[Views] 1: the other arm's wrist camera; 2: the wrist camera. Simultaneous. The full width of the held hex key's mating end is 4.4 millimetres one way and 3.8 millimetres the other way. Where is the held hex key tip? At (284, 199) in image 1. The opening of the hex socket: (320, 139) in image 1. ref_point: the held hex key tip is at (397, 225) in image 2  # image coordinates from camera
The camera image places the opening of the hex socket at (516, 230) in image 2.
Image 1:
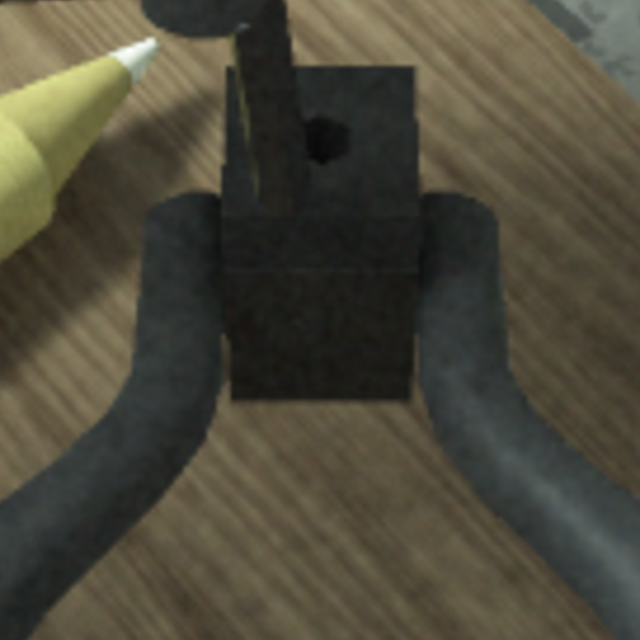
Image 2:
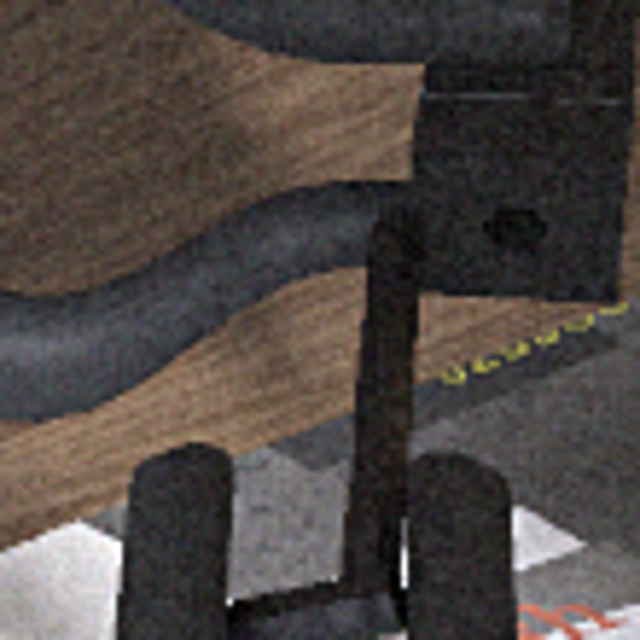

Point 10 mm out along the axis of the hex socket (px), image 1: (320, 46)
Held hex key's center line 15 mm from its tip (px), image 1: (260, 42)
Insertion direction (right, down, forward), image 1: [0.00, 0.67, 0.74]
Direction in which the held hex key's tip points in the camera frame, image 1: [0.10, 0.71, 0.69]
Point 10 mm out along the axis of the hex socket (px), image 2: (504, 326)
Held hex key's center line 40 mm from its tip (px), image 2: (366, 627)
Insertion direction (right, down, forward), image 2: [0.13, -0.75, 0.64]
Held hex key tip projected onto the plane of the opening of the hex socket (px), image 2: (402, 199)
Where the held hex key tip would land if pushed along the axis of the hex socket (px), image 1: (285, 224)
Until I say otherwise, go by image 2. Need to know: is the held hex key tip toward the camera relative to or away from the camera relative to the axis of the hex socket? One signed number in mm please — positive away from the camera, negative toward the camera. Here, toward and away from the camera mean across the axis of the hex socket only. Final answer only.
-1.6
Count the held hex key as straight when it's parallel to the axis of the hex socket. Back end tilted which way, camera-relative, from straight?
Toward the camera.
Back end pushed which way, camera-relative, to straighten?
Away from the camera.
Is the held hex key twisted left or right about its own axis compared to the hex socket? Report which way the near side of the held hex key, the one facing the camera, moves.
Left
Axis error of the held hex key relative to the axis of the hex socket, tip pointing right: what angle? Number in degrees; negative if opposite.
-3.3
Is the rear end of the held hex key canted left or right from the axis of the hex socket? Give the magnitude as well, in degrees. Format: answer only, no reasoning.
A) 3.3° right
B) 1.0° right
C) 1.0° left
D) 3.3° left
A
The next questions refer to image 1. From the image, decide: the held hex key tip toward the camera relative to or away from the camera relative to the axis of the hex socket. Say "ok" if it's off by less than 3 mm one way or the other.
Toward
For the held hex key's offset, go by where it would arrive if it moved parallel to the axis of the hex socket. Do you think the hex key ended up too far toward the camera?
Yes
